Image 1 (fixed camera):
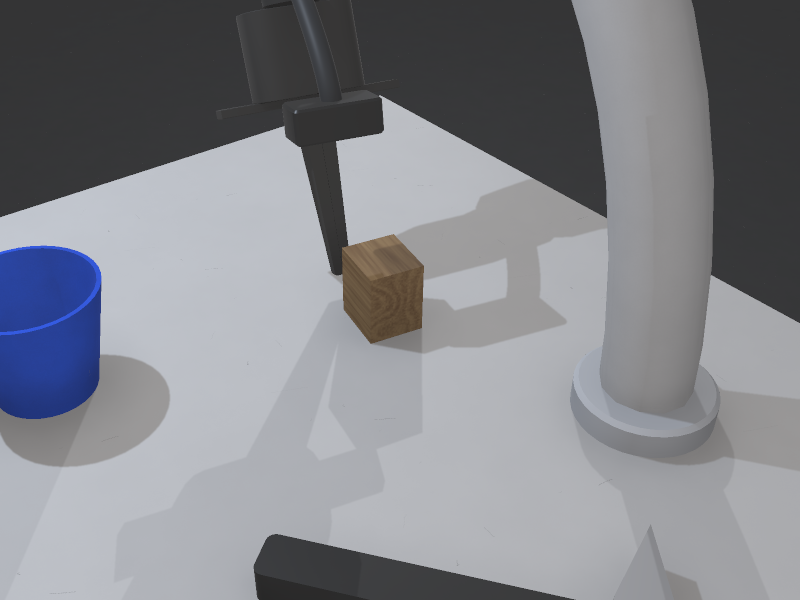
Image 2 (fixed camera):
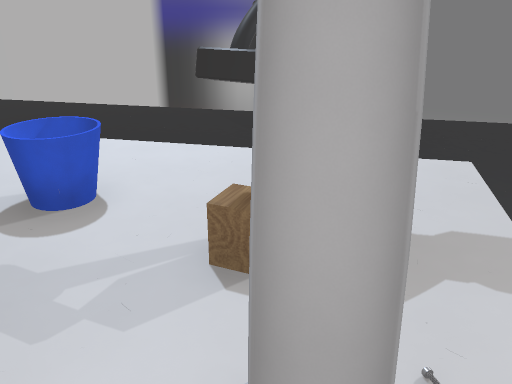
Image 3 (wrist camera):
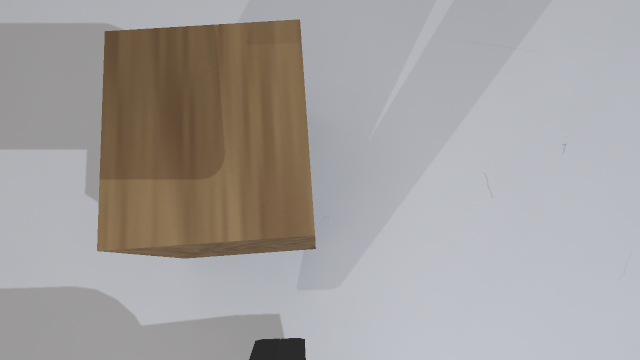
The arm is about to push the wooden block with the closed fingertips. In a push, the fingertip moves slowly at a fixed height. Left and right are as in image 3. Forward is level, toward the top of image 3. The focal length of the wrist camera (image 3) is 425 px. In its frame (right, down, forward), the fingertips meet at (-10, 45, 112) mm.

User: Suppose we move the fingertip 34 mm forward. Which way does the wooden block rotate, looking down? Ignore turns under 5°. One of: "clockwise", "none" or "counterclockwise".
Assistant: counterclockwise
